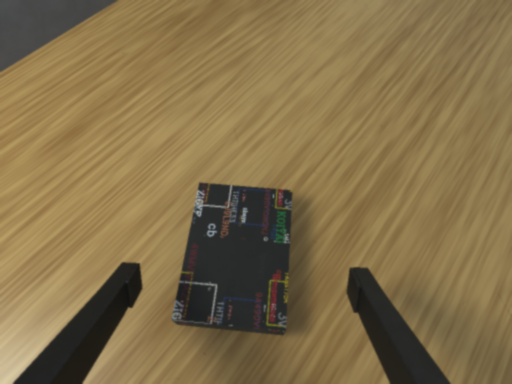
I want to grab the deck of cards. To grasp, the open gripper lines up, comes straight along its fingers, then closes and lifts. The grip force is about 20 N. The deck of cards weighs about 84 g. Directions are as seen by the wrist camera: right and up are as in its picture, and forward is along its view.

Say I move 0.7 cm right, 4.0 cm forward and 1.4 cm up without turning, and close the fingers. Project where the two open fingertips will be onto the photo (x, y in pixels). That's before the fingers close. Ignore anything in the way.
(173, 238) and (342, 241)

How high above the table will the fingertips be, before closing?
1.3 cm

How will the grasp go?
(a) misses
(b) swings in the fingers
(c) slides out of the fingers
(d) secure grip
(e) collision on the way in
d
